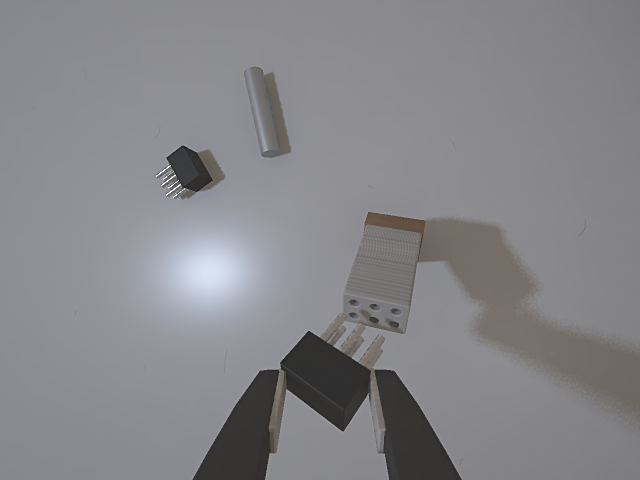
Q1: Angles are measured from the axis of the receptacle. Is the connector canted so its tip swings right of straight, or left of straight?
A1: Right

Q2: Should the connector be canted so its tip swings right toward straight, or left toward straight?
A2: Left

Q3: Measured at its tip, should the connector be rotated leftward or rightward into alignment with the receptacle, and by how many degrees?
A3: Leftward, 20°

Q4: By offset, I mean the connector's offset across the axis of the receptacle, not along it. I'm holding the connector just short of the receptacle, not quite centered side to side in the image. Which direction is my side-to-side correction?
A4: Rightward.

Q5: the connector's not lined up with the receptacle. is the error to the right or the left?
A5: to the left

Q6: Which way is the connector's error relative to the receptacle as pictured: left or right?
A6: Left

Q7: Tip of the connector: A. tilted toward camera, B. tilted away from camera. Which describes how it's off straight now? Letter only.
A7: A

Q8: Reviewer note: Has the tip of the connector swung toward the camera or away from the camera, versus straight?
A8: The tip has swung 3° toward the camera.

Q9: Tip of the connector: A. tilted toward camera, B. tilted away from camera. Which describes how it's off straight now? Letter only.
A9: A
